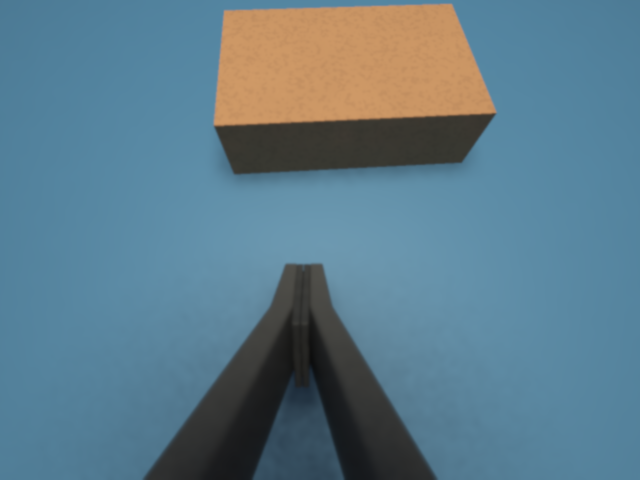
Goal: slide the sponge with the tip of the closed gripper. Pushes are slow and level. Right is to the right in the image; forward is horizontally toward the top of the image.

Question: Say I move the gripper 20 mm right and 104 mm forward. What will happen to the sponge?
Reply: It slides along with almost no turn.

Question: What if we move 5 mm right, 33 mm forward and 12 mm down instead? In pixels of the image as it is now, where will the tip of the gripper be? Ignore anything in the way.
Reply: (319, 220)

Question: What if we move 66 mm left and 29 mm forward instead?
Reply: (128, 215)

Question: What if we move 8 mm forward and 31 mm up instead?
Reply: (300, 230)

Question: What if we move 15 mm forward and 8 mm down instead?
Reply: (306, 258)
